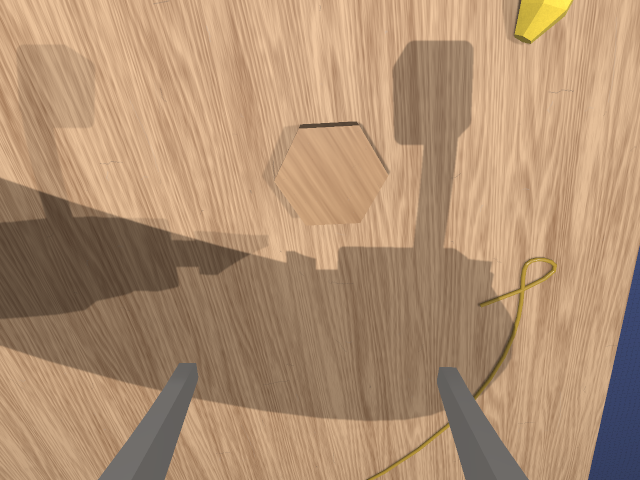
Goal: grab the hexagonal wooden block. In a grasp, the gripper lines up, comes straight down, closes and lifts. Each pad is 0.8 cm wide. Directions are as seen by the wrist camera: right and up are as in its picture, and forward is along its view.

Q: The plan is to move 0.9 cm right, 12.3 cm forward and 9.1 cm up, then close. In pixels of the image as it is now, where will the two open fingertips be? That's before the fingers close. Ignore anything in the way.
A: (269, 174) and (393, 176)

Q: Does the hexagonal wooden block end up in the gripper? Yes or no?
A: Yes

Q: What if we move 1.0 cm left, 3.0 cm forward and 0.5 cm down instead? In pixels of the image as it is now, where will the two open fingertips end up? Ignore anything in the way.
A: (196, 357) and (392, 361)

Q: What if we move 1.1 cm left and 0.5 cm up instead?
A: (165, 356) and (405, 360)
